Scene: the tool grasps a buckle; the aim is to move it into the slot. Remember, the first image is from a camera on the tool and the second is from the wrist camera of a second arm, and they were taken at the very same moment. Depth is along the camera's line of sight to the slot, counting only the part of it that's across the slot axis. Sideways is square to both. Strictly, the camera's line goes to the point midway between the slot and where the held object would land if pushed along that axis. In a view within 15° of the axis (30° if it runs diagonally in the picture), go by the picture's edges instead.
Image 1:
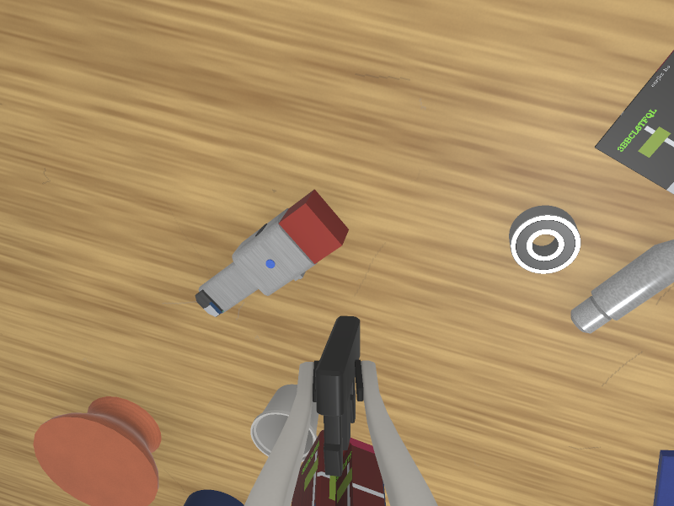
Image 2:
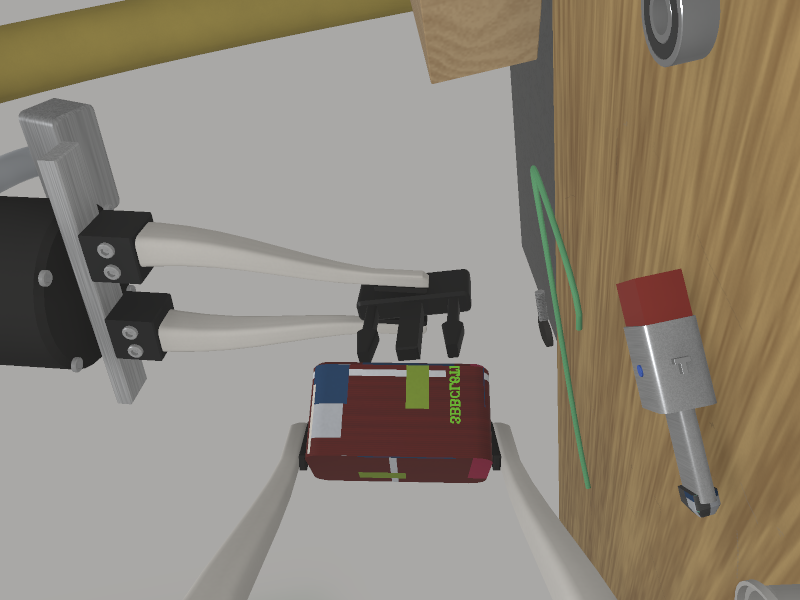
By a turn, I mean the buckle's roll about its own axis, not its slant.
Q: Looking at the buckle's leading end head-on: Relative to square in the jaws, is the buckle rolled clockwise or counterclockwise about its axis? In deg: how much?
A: Counterclockwise, 10.7°
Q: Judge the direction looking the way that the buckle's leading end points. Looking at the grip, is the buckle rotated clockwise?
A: Yes
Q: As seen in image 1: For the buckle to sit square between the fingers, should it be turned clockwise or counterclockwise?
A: Counterclockwise
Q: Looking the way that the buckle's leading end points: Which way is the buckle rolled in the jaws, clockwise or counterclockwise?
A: Clockwise
